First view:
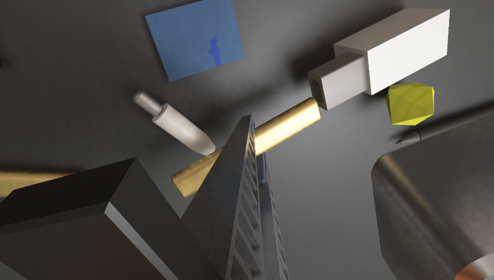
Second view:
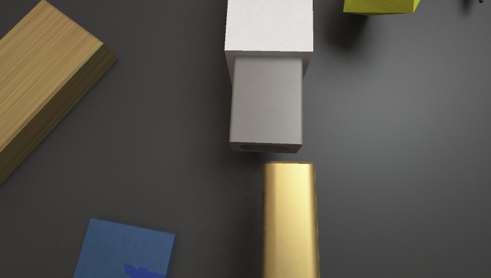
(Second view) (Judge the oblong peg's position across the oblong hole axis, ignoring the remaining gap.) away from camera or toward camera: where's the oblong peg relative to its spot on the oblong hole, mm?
toward camera, 2.6 mm
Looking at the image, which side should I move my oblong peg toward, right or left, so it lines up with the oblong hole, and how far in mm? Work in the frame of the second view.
Left, 5.4 mm
